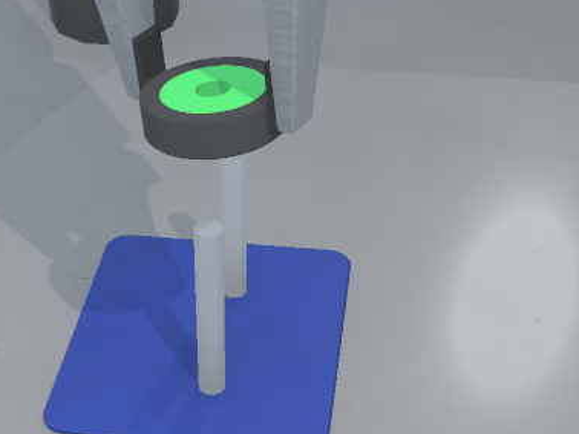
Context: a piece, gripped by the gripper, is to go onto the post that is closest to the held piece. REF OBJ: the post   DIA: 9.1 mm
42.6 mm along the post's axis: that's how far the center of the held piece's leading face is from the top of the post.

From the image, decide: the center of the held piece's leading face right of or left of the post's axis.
right
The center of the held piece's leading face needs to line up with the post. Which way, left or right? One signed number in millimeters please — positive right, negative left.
-3.0
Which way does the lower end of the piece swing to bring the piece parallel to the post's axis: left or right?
left
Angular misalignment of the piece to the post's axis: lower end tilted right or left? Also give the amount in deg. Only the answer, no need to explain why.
5° right
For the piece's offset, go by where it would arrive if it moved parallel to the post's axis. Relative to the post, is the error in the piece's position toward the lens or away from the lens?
Toward the lens
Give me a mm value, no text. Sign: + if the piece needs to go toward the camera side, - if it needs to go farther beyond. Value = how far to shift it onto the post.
-13.9
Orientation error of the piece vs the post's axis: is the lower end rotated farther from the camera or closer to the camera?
closer
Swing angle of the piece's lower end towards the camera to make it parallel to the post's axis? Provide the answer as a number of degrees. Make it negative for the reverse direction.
-4
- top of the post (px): (208, 228)
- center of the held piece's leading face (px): (217, 125)
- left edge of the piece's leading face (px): (144, 133)
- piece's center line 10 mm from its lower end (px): (213, 90)
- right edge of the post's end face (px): (223, 228)
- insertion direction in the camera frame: [0.04, 0.69, 0.72]
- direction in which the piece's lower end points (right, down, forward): [0.12, 0.74, 0.66]
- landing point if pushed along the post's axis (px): (218, 255)
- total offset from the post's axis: 14.2 mm
